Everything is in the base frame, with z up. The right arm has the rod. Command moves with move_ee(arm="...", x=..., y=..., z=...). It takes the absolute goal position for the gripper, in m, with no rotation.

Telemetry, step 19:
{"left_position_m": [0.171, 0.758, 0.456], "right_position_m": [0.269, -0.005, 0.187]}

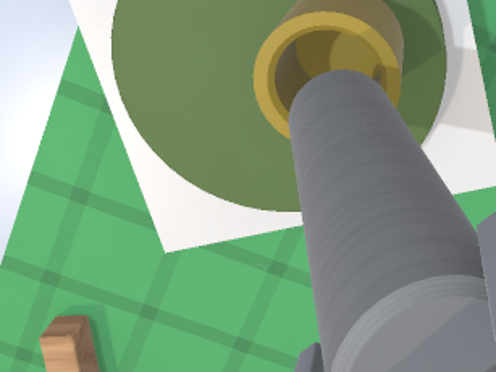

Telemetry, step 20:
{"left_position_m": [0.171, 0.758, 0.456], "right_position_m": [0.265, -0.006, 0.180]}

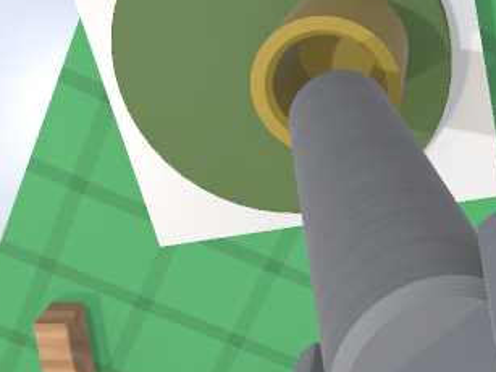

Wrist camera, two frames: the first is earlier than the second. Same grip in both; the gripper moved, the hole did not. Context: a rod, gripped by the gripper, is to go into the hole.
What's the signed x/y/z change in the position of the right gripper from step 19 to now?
[-0.004, -0.001, -0.007]
